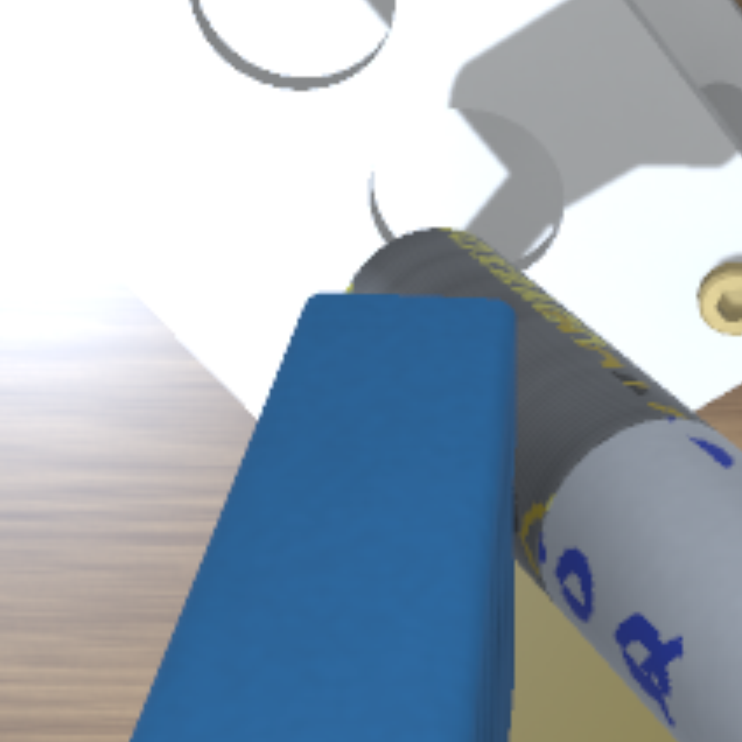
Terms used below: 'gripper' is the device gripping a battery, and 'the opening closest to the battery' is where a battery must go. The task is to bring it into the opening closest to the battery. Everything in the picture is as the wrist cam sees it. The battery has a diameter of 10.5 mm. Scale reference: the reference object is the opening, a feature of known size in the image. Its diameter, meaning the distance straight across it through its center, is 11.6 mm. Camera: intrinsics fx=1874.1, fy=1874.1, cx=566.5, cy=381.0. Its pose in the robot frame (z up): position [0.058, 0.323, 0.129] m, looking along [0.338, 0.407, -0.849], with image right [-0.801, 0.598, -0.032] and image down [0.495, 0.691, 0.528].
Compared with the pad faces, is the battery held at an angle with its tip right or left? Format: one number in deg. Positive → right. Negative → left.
-28.3
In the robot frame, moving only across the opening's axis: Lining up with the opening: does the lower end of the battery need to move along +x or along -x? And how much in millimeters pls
-x, 2.2 mm
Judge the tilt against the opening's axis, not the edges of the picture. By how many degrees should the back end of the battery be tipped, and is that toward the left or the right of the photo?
26.5°, toward the left.
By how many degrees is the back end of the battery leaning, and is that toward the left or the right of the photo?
26.5°, toward the right.
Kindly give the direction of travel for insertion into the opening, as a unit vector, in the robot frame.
[0.00, 0.00, -1.00]
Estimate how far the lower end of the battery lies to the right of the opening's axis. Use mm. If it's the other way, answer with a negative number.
-1.1
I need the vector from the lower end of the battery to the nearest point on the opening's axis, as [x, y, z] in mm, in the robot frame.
[-2.2, -0.5, 0.0]
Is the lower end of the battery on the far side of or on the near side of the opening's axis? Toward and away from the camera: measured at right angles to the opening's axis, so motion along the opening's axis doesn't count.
Far side
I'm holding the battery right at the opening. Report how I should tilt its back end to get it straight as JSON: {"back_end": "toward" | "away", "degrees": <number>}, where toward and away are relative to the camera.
{"back_end": "away", "degrees": 11.6}
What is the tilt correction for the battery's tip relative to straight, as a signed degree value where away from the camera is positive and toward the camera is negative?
-11.6°
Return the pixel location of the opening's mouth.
(466, 199)
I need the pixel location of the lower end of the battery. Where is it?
(424, 315)
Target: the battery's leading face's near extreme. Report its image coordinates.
(432, 228)
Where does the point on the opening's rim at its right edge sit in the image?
(562, 217)
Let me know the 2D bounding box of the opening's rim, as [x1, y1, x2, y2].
[369, 108, 564, 285]
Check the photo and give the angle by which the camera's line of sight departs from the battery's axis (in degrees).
31.8°
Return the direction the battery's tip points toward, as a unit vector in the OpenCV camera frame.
[-0.44, -0.39, 0.81]
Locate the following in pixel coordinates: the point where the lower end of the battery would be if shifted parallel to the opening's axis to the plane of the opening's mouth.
(442, 224)
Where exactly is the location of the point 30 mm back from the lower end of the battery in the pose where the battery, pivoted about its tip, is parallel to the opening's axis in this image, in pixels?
(354, 677)
